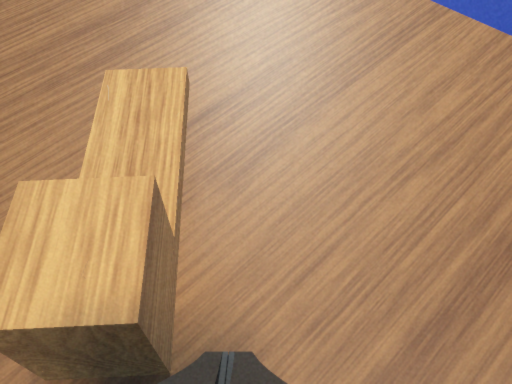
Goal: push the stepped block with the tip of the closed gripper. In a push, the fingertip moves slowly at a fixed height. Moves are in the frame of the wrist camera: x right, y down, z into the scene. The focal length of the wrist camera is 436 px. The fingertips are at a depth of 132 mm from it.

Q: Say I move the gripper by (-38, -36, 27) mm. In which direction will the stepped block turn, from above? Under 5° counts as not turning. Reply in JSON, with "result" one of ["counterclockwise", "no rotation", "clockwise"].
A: {"result": "clockwise"}
